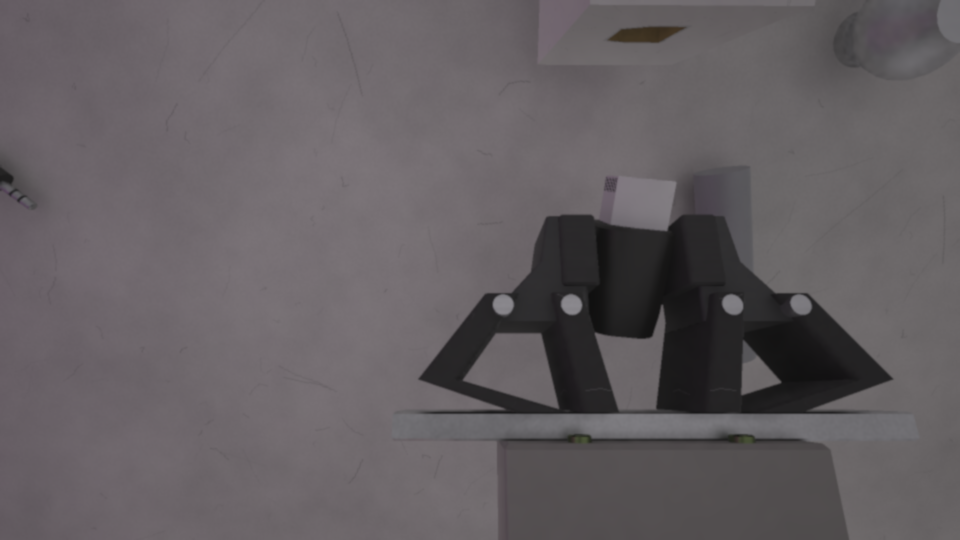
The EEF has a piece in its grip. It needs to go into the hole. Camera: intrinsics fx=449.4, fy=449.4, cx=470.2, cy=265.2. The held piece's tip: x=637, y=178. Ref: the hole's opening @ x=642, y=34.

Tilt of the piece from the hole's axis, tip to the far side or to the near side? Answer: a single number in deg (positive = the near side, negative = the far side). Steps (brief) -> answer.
If it were straight, the piece would be seen about 93° from end-on
It's seen about 89° from end-on
Its tail end leans 93 - 89 = 4° to the near side, so its tip points to the far side
Answer: -4

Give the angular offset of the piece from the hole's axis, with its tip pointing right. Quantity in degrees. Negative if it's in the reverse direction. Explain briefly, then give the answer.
Tip at x=637, y=178
30 mm back along its center line: x=618, y=292
If it were straight, that would be at x=627, y=291
The difference has a component of 9.6 px left
At about 3.96 px/mm, that's 9.6 / 3.96 = 2.4 mm
Its tail end leans asin(2.4 / 30) = 5° that way, so its tip points right
Answer: 5

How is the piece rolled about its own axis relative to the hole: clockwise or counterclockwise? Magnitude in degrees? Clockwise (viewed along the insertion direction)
1° counterclockwise

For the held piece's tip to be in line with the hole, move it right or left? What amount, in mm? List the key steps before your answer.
Tip at x=637, y=178, hole at x=642, y=34
Gap along the axis ≈ 33.3 mm
Pushed straight in, it lands at x=651, y=33
Its miss has a component of 8.0 px right
Scale that way ≈ 4.56 px/mm
Offset = 8.0 / 4.56 = 1.8 mm
Answer: 1.8 mm left

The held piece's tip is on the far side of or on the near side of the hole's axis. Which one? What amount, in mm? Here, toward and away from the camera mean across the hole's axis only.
1.3 mm to the near side
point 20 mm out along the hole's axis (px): x=635, y=123
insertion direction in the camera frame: [0.00, -0.97, -0.25]
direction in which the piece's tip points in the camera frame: [0.10, -0.97, -0.21]
